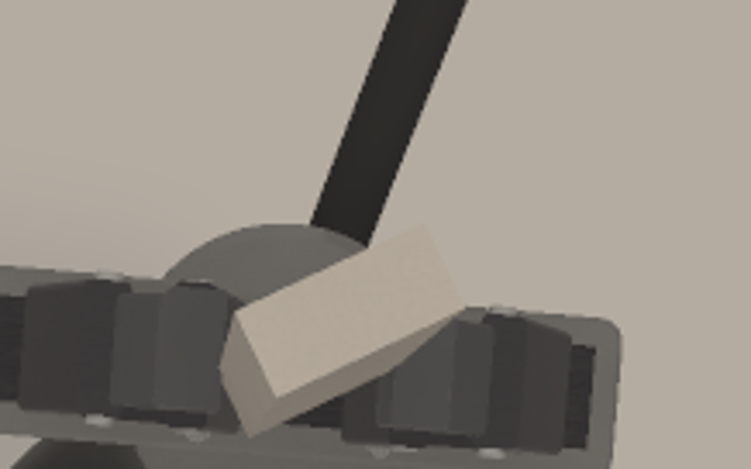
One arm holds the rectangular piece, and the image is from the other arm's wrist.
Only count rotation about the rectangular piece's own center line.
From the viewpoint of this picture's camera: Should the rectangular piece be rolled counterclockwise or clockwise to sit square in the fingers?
Clockwise
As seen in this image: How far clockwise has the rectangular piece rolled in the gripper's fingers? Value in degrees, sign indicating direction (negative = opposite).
-30
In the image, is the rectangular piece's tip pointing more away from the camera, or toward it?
Toward
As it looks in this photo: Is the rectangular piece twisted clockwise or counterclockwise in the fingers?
Counterclockwise
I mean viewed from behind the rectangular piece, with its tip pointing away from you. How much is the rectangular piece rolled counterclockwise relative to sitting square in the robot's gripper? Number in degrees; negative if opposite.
-30
